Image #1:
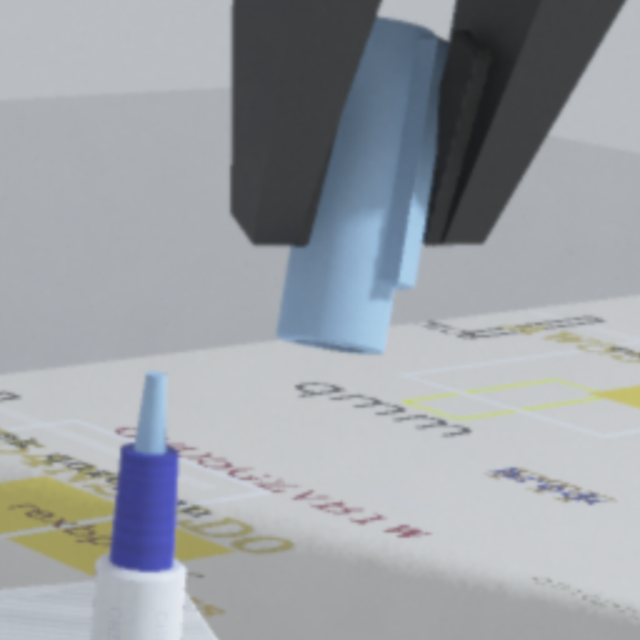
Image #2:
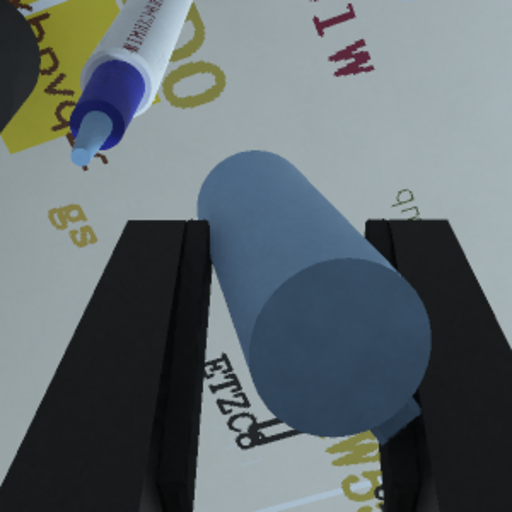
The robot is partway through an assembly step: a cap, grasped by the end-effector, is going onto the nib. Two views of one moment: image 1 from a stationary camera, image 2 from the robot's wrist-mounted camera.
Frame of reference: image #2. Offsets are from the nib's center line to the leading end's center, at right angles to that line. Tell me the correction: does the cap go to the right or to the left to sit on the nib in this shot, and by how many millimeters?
To the left, 19 millimeters
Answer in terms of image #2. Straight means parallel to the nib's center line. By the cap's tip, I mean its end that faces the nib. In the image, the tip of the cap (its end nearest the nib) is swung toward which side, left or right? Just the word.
left
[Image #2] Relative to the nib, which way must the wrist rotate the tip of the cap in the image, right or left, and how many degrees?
Right, 7 degrees
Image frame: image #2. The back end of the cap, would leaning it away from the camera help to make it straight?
Yes
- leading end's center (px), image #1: (329, 346)
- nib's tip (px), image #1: (155, 373)
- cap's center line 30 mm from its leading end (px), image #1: (372, 83)
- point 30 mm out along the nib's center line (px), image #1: (176, 106)
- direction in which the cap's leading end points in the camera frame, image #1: [-0.17, 0.98, -0.07]
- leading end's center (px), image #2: (253, 205)
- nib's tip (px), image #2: (80, 157)
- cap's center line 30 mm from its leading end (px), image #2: (318, 311)
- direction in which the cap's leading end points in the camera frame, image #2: [-0.18, -0.13, 0.98]
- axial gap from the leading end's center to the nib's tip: 4 mm
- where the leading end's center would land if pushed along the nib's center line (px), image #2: (254, 188)
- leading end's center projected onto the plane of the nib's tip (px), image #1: (326, 379)
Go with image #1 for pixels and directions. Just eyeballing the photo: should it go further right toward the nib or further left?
It should go further left.
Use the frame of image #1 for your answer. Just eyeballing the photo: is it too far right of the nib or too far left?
It's too far right.
